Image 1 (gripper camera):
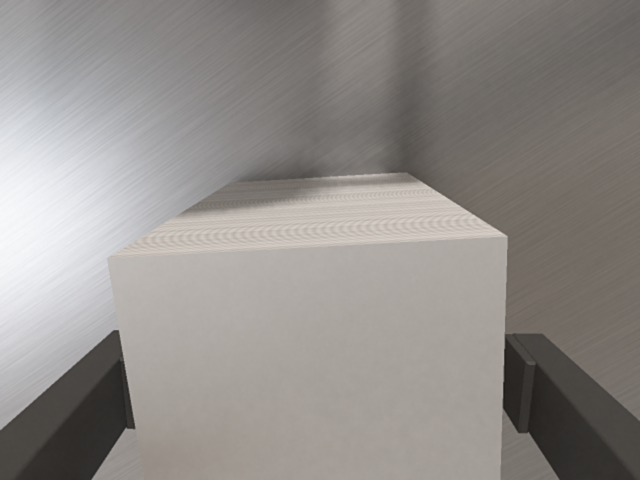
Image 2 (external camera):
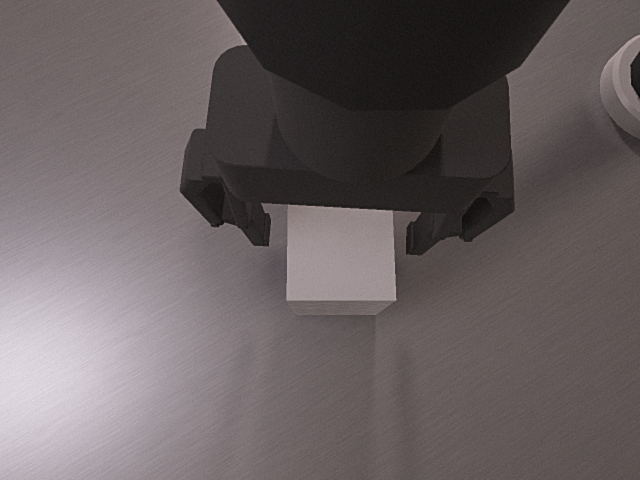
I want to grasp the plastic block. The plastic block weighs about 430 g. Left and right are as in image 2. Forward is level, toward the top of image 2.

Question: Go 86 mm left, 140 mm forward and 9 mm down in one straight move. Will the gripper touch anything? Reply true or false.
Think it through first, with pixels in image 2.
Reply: Path of the gripper's tip: [337, 236] to [219, 54]
Height above the table: 47 mm to 38 mm
After 30 mm, a finger hits the plastic block at [380, 216].
Answer: true
